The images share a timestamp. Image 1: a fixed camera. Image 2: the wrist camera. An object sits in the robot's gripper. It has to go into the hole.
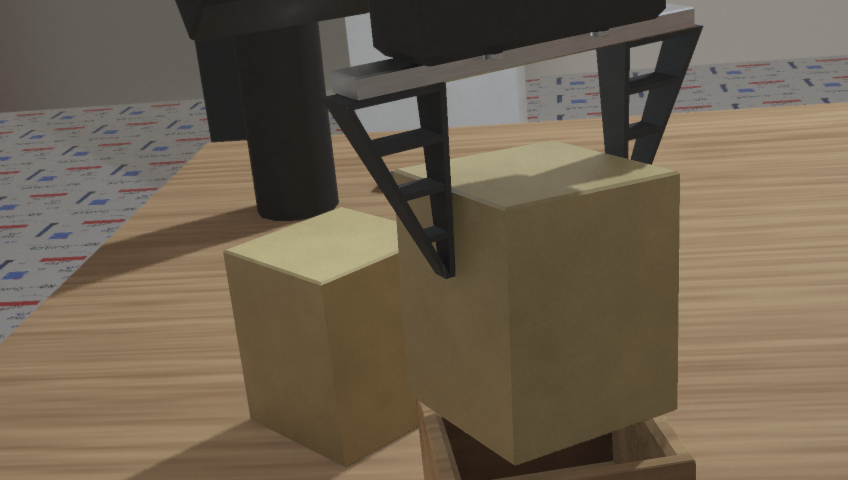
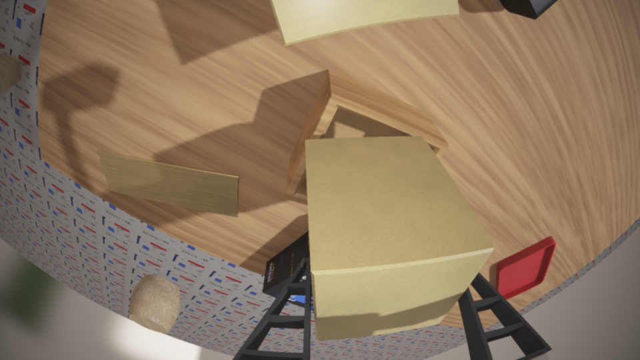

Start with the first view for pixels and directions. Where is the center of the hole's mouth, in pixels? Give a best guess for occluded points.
(542, 418)
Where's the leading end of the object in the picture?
(538, 403)
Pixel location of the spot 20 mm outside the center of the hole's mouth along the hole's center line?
(539, 358)
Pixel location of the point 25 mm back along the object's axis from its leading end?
(536, 324)
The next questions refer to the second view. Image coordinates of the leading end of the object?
(361, 183)
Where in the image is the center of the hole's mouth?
(364, 173)
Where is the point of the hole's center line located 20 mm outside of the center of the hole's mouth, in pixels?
(369, 198)
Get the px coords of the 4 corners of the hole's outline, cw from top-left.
(338, 109), (435, 150), (382, 219), (296, 195)
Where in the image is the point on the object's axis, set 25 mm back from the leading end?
(371, 217)
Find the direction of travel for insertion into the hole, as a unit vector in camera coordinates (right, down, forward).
[0.01, -0.64, 0.77]
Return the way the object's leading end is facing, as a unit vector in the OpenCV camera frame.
[-0.05, -0.61, 0.79]
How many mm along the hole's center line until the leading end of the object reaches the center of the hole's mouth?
7 mm
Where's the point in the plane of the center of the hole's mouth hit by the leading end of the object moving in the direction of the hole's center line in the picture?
(360, 175)
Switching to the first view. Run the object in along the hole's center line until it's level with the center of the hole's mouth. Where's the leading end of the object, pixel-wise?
(539, 423)
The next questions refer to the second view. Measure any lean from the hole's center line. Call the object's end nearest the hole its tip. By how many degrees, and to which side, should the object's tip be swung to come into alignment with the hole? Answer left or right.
4.0 degrees, right
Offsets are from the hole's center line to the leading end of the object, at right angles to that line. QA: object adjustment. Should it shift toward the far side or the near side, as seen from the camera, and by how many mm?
Near side, 1 mm
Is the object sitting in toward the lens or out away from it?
out
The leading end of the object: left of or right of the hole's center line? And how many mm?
3 mm left
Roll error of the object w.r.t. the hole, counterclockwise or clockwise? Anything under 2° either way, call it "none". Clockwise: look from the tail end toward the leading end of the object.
Counterclockwise
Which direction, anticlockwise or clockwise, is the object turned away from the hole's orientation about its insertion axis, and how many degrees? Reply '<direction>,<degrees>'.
anticlockwise,23.0
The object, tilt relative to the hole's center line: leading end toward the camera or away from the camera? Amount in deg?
0.9° away
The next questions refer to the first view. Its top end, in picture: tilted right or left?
right
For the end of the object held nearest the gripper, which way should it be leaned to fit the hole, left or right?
left
